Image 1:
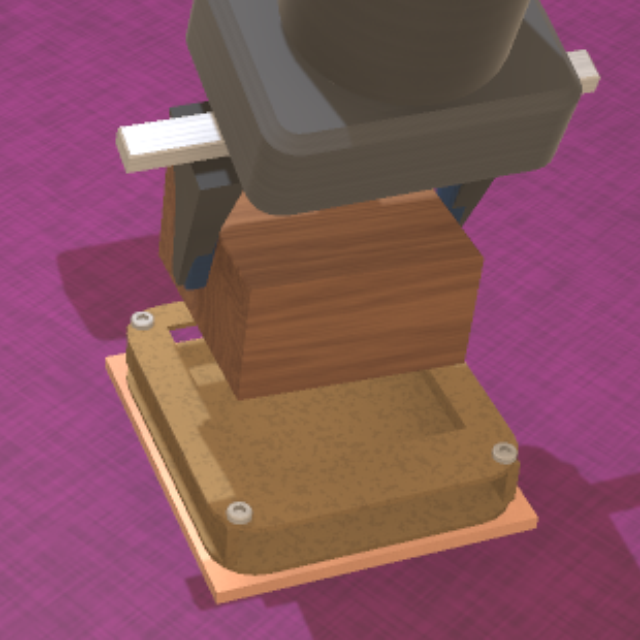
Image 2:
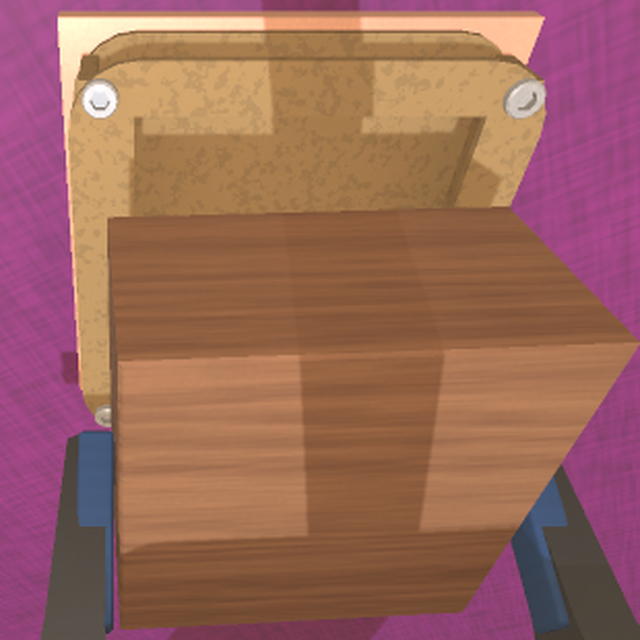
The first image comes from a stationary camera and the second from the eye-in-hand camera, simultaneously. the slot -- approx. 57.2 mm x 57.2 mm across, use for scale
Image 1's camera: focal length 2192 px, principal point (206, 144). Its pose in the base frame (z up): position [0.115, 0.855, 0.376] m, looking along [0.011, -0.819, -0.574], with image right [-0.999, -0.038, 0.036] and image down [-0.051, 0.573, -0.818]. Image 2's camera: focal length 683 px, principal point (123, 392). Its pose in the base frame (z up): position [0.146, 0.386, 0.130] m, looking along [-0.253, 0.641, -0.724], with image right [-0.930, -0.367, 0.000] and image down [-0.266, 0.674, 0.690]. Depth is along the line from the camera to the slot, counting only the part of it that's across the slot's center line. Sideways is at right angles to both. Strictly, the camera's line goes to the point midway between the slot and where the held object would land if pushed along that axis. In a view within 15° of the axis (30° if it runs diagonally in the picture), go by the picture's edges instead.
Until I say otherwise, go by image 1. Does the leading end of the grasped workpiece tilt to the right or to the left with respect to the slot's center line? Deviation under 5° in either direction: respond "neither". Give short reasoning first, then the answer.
Leading end at (307, 309)
20 mm back along its center line: (316, 241)
If it were straight, that would be at (312, 242)
The difference has a component of 3.9 px to the right
At about 4.28 px/mm, that's 3.9 / 4.28 = 0.9 mm
Its back end leans asin(0.9 / 20) = 3° that way, so its leading end points to the left
Answer: neither

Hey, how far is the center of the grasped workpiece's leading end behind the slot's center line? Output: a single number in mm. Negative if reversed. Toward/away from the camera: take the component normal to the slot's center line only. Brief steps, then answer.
Image 1: leading end at (307, 309), slot at (313, 376)
Image 2: leading end at (278, 364), slot at (282, 266)
Let g be the gap along the axis, d the offset away from image 1's camera, and s the offset to the right in image 1
s ≈ -2.7 mm
In image 1 it looks 15.7 mm out along the axis: 0.76 g + 0.65 d = 15.7
In image 2 it looks 15.2 mm out along the axis: 0.58 g - 0.55 d + 0.6 s = 15.2
Solving: g = 24.6 mm, d = -4.6 mm
Answer: -4.6

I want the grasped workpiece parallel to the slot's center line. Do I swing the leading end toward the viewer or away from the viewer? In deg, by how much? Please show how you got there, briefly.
Leading end at (307, 309)
20 mm back along its center line: (316, 241)
If it were straight, that would be at (312, 242)
The difference has a component of 1.7 px away from the viewer
At about 2.6 px/mm, that's 1.7 / 2.6 = 0.7 mm
Its back end leans asin(0.7 / 20) = 2° that way, so its leading end points toward the viewer
Answer: 2° away
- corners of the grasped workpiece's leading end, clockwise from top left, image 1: (158, 256), (369, 226), (464, 364), (237, 402)
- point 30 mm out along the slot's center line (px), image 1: (321, 281)
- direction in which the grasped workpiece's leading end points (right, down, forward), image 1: [-0.08, 0.83, 0.55]
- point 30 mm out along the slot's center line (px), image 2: (314, 371)
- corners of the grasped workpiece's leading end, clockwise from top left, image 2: (106, 215), (507, 204), (397, 467), (111, 479)
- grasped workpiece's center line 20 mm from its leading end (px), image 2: (308, 452)
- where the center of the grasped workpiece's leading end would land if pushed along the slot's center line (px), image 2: (257, 279)
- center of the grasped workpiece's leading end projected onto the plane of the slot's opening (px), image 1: (301, 387)

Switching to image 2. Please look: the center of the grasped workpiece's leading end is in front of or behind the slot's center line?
behind

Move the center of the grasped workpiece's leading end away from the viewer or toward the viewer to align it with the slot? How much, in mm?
1.3 mm toward

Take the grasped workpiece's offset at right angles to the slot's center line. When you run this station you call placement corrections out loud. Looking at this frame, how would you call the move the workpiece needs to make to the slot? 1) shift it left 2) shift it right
2

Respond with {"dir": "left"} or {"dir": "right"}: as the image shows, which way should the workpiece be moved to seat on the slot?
{"dir": "right"}

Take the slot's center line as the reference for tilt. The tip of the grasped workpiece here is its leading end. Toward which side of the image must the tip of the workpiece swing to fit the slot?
Right
